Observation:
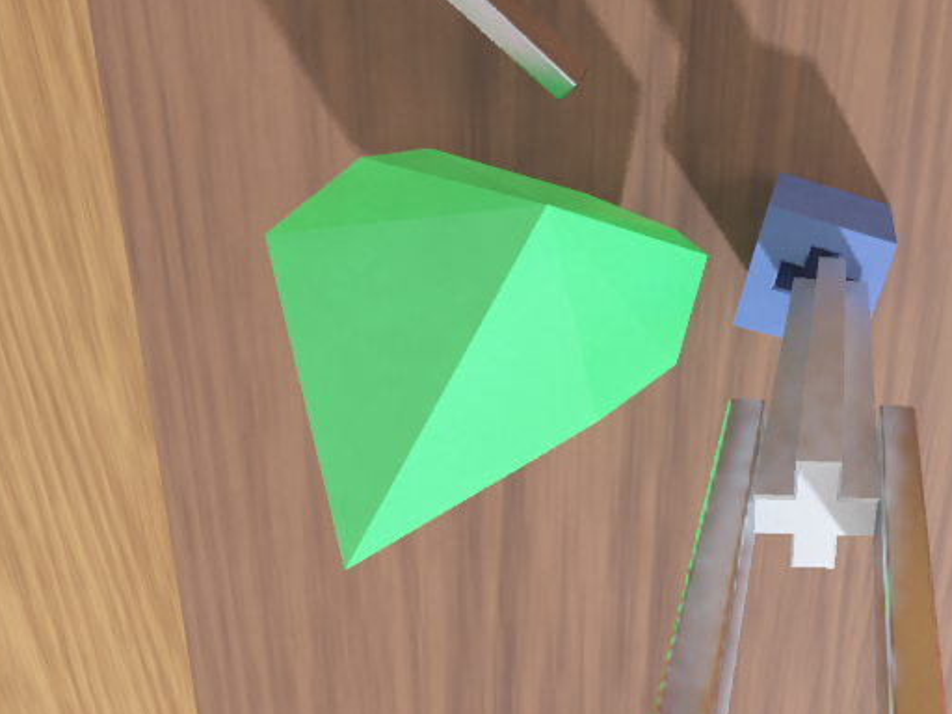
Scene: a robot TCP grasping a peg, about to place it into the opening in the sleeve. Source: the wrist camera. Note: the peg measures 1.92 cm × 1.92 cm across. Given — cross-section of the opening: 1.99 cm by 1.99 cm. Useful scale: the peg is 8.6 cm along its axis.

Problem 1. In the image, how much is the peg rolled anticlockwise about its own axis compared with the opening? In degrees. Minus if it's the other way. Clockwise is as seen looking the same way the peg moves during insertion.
14
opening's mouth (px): [814, 284]
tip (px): [830, 291]
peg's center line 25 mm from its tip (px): [827, 335]
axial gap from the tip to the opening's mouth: 1.9 mm
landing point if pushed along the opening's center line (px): [830, 288]
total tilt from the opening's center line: 0 degrees
